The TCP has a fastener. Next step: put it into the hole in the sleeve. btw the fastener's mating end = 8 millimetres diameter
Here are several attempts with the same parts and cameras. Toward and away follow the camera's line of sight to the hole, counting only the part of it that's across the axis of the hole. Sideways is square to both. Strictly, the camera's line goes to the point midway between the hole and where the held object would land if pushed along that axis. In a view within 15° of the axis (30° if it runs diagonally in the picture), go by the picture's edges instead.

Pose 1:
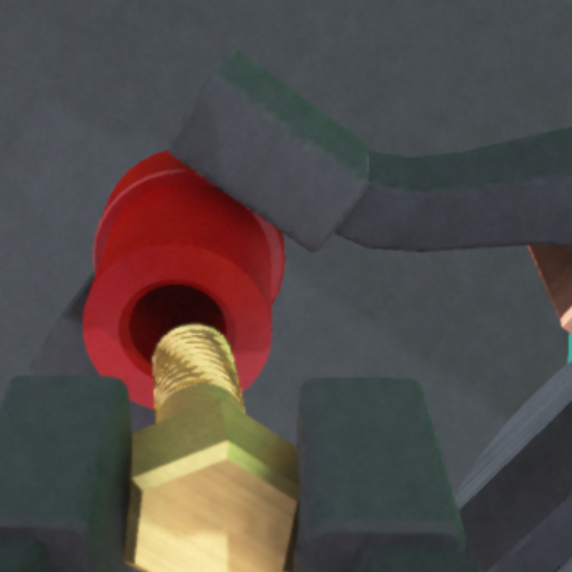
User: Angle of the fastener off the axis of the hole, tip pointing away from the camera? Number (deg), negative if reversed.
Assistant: 5
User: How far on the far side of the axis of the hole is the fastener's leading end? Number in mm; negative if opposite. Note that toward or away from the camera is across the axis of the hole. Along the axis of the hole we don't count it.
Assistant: 2
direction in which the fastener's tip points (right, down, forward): [-0.07, -0.49, 0.87]

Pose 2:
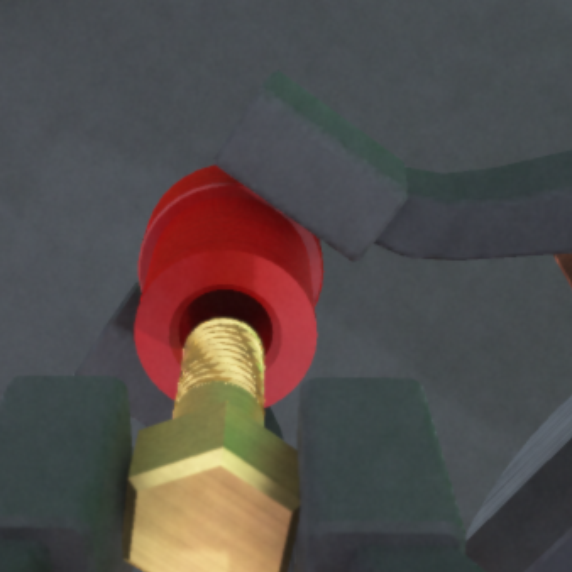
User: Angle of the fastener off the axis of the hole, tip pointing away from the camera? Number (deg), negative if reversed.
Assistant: 0
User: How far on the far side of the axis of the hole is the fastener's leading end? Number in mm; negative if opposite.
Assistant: 0
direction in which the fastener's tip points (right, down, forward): [0.05, -0.53, 0.85]

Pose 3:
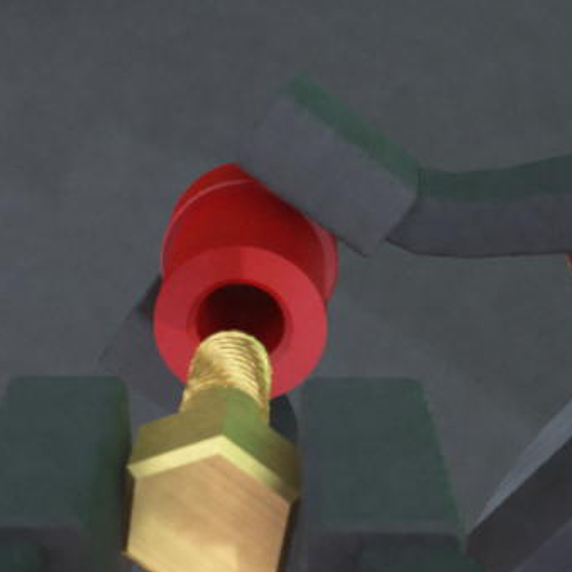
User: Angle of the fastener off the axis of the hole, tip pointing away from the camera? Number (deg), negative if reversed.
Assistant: 5
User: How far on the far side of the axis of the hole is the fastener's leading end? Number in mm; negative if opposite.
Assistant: 0
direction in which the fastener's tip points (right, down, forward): [0.08, -0.46, 0.89]

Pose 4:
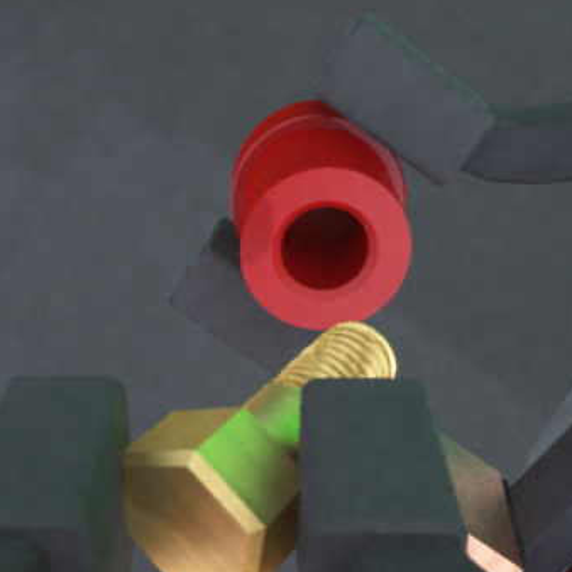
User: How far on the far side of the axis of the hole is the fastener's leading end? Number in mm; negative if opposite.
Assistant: 4
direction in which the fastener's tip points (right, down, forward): [0.55, -0.49, 0.68]

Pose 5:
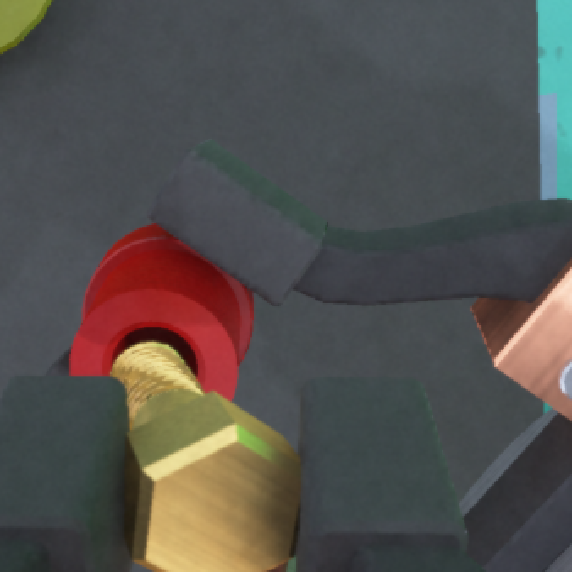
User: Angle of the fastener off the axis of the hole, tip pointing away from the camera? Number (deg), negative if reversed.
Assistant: 6
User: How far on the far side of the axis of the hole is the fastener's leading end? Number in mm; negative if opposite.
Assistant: -3
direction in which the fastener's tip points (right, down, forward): [-0.25, -0.40, 0.88]

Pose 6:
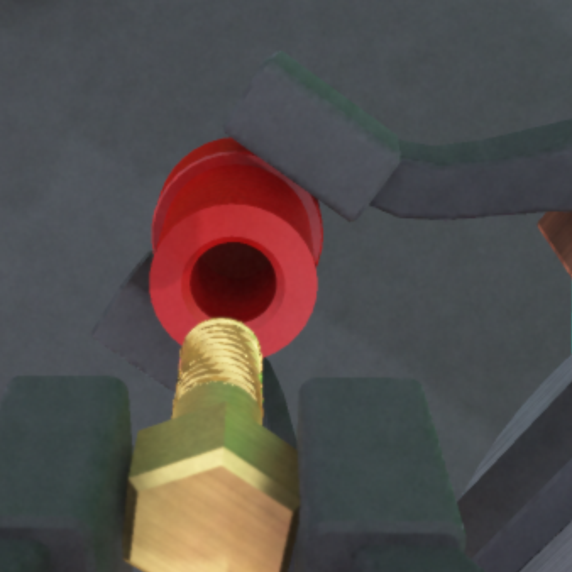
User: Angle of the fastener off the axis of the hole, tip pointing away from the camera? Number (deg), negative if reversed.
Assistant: -2
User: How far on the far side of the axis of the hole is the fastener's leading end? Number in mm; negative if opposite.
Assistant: 1
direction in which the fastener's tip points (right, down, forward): [0.04, -0.53, 0.85]

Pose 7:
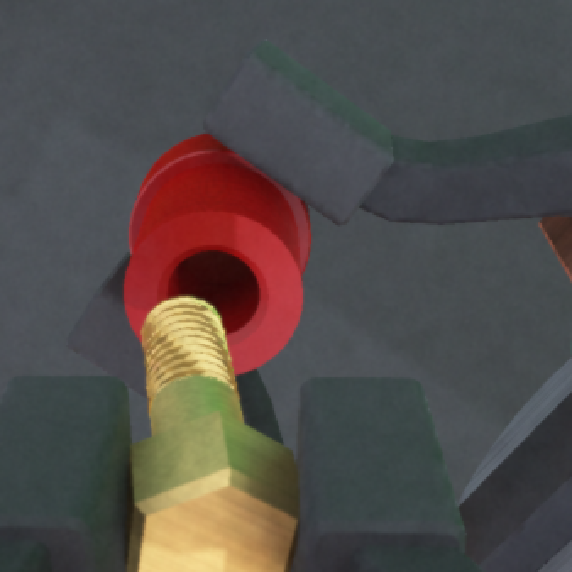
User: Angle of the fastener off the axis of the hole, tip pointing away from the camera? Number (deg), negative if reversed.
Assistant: -6
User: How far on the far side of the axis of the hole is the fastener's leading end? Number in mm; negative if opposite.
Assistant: 0
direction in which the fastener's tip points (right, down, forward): [-0.11, -0.63, 0.77]

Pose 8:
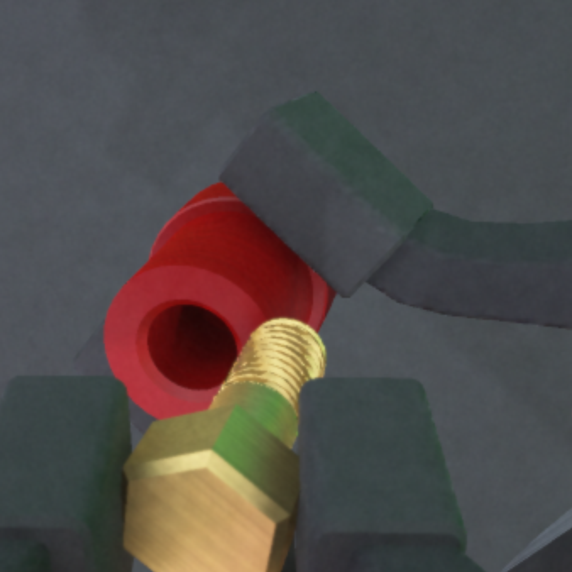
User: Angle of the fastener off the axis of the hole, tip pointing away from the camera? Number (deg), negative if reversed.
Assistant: -1
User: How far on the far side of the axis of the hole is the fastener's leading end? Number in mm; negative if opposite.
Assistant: -6
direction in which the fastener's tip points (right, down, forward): [0.29, -0.52, 0.80]
